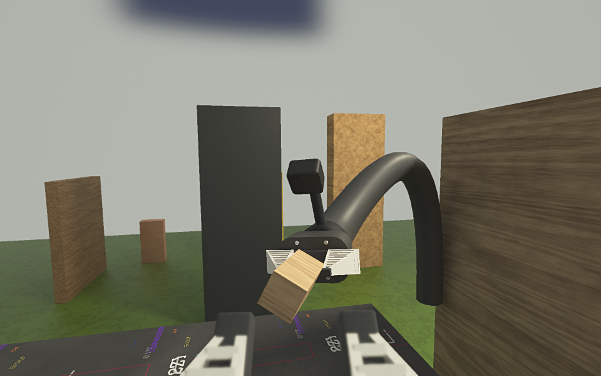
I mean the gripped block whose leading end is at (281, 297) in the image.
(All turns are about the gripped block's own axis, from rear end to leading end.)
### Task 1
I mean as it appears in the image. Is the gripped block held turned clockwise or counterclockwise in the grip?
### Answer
Clockwise
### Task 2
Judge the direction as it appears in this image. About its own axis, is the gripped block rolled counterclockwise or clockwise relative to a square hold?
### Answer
Clockwise
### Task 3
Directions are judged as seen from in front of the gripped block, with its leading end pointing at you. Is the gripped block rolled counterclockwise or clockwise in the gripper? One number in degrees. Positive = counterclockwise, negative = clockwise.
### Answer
-31.1
